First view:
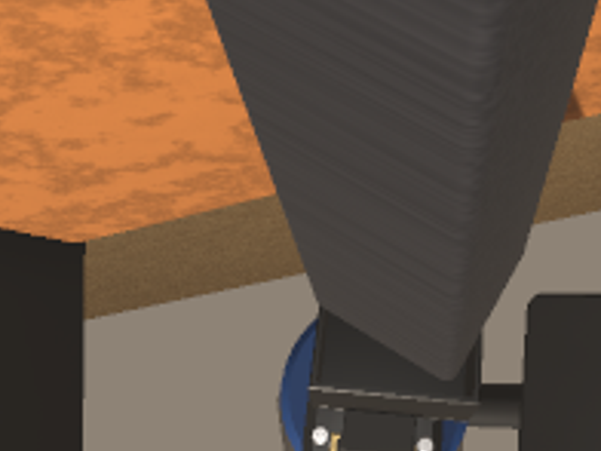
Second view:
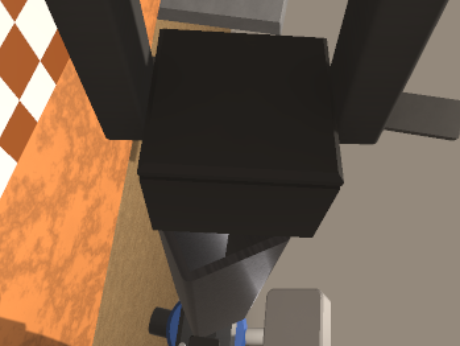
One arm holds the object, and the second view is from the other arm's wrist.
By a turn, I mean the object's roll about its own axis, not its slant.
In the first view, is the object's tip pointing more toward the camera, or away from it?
away
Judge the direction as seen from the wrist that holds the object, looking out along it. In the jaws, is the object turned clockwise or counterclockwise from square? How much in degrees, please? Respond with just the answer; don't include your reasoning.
clockwise, 31°
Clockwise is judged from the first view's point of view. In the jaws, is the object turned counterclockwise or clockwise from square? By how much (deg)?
clockwise, 31°
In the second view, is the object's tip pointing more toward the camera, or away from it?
toward
